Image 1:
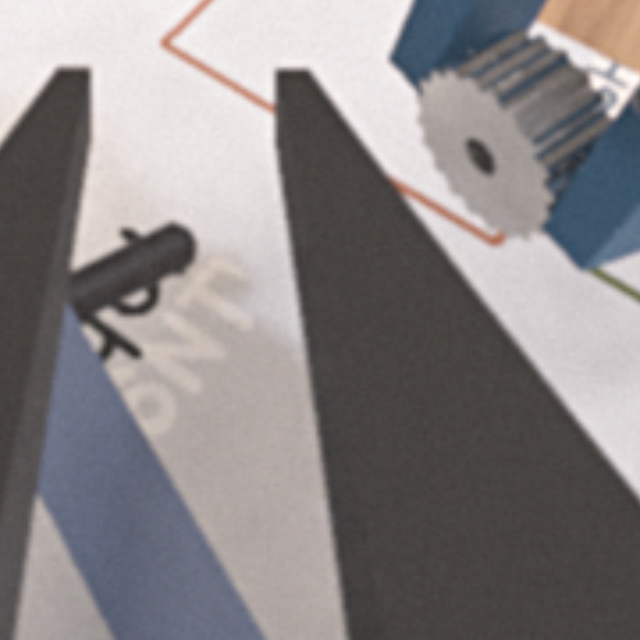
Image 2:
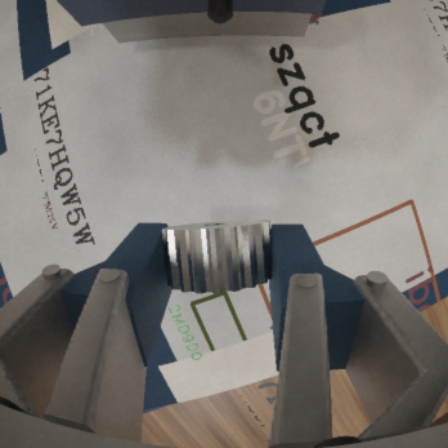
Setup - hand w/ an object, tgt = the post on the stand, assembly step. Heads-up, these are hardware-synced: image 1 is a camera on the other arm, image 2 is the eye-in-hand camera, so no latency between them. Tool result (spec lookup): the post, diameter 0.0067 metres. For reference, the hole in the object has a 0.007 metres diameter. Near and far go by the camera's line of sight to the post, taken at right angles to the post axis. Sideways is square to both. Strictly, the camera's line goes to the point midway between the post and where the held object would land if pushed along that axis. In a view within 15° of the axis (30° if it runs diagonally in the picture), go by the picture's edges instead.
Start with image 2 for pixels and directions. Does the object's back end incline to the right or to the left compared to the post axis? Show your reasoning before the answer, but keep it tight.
Leading end at (215, 224)
10 mm back along its center line: (218, 258)
If it were straight, that would be at (216, 258)
The difference has a component of 2.7 px to the right
At about 3.47 px/mm, that's 2.7 / 3.47 = 0.8 mm
Its back end leans asin(0.8 / 10) = 5° that way, so its leading end points to the left
Answer: right

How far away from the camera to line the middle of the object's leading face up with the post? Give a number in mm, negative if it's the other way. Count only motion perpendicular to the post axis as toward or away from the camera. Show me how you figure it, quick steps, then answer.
Image 2: leading end at (215, 224), post at (219, 20)
Image 1: leading end at (480, 156), post at (191, 238)
Let g be the gap along the axis, d the offset away from image 2's camera, and s the offset to the right in image 2
s ≈ 0.1 mm
In image 2 it looks 54.5 mm out along the axis: 0.85 g + 0.52 d = 54.5
In image 1 it looks 48.0 mm out along the axis: 0.96 g - 0.23 d - 0.16 s = 48.0
Solving: g = 54.0 mm, d = 16.6 mm
Answer: -16.6

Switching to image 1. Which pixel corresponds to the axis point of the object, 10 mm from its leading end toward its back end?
(524, 128)

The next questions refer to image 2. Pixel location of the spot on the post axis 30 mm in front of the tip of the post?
(216, 128)

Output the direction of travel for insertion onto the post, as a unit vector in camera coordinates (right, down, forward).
[0.00, -1.00, 0.01]

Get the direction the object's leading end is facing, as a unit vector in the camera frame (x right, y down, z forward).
[-0.08, -1.00, 0.02]

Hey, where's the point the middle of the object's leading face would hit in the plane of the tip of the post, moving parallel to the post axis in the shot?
(219, 47)

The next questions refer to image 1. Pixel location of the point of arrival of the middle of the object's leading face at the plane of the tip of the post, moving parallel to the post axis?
(196, 307)
